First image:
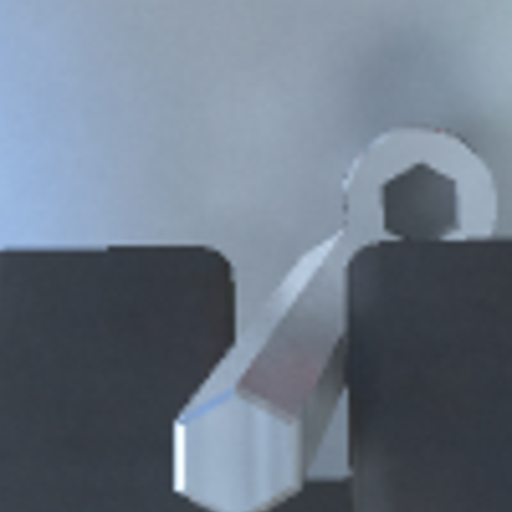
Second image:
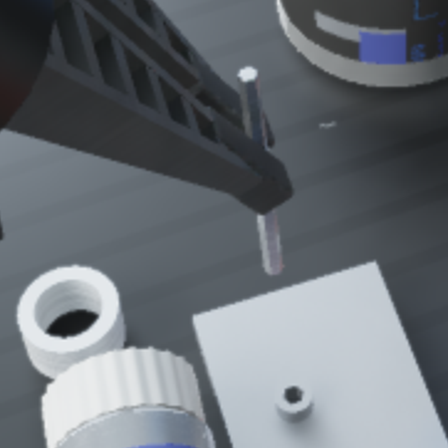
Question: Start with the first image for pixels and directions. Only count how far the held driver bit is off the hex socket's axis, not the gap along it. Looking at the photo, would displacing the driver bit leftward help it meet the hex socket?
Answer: No

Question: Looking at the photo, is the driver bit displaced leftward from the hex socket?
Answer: Yes

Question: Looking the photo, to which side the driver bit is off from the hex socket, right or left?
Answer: Left

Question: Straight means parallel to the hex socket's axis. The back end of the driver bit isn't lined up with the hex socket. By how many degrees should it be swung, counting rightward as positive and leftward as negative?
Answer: +4°

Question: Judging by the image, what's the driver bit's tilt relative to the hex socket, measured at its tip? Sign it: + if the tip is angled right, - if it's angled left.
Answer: 4°

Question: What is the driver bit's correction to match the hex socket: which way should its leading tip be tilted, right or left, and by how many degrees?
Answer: Left, 4 degrees
